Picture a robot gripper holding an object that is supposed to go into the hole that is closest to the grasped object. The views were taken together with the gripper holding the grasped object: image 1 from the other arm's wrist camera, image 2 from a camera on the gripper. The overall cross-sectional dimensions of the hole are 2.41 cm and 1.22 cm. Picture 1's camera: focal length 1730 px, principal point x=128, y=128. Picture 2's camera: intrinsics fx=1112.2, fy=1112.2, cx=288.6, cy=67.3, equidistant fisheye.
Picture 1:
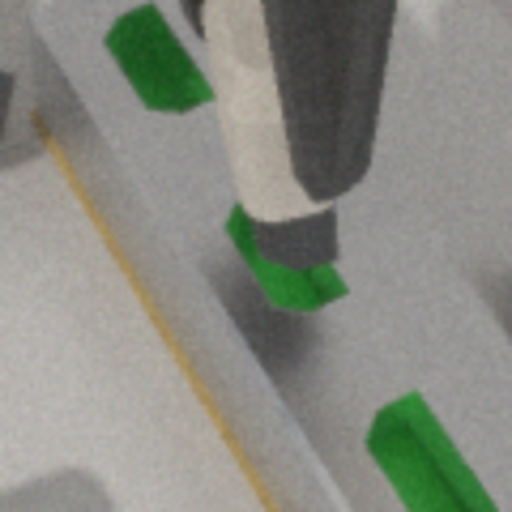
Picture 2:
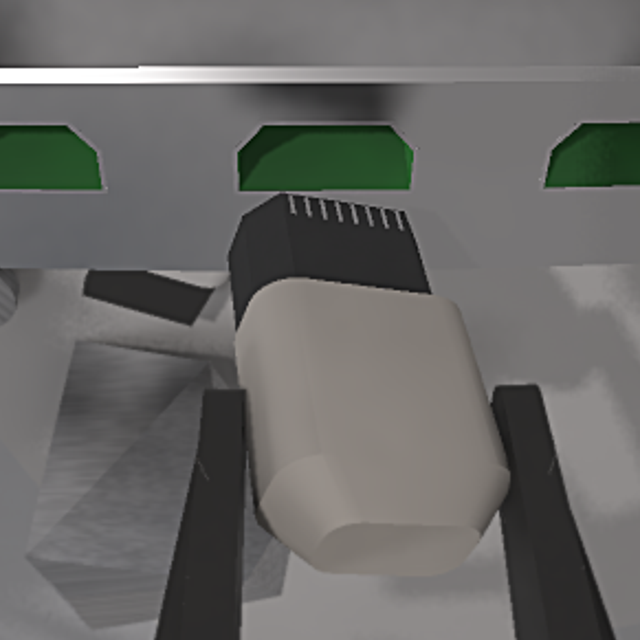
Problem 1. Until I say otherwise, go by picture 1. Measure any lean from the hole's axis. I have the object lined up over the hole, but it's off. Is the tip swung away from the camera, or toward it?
Toward the camera.
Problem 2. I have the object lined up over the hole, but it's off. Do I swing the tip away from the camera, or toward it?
Away from the camera.
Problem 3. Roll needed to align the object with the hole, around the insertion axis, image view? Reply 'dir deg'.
ccw 18
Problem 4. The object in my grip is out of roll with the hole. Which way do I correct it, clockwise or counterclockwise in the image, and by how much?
Counterclockwise, by 18°.
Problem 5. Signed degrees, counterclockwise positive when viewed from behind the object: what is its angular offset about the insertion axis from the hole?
-18
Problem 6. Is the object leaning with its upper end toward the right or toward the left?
Its upper end is leaning toward the left.
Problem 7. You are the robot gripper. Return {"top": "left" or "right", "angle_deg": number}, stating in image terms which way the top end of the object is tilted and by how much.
{"top": "left", "angle_deg": 7}
